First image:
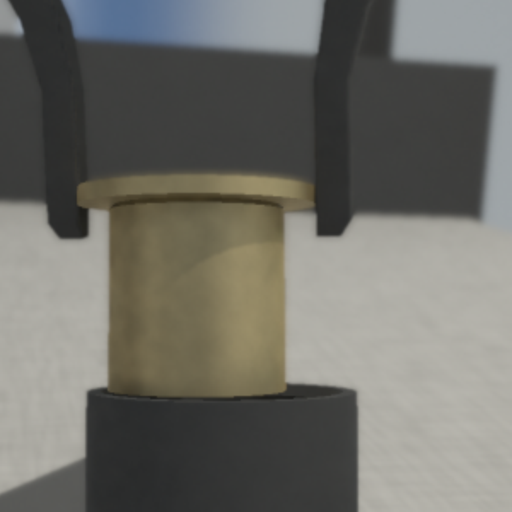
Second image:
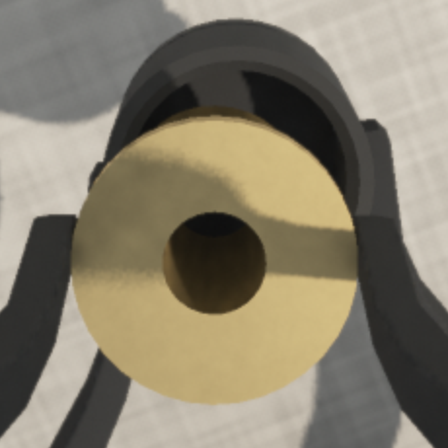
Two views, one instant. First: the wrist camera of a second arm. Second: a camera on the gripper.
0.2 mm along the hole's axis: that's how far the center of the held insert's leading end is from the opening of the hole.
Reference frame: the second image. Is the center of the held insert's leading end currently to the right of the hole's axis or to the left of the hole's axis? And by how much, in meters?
0.003 m left

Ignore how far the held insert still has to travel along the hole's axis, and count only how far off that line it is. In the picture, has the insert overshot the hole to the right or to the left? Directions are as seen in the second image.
It has overshot to the left.
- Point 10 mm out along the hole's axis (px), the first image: (221, 306)

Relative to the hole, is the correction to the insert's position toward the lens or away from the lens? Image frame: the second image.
Toward the lens
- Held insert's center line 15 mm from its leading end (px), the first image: (197, 262)
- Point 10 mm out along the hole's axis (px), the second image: (239, 206)
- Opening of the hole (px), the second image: (238, 181)
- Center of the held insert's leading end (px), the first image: (196, 389)
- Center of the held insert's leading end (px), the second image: (214, 194)
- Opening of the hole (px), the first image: (221, 390)
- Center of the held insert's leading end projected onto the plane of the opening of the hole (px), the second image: (214, 193)
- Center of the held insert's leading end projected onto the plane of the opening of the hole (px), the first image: (196, 391)
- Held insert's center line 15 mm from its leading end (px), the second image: (214, 234)

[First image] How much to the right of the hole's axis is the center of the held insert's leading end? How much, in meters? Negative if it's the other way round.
-0.003

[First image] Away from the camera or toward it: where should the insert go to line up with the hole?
Away from it
